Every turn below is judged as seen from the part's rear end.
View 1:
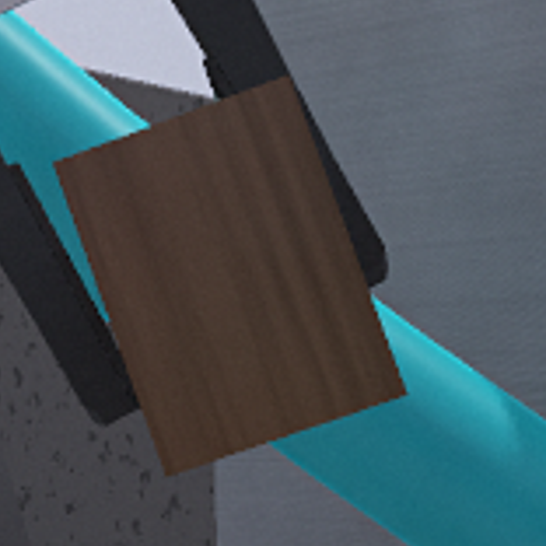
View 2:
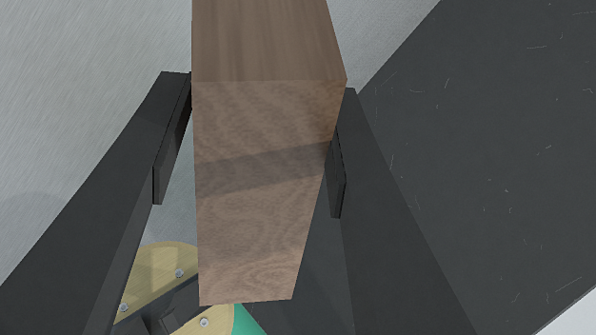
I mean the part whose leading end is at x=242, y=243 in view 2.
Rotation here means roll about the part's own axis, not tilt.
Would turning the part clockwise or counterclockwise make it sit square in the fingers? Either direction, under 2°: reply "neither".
Clockwise
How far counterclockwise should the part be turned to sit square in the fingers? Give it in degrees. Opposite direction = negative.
-8
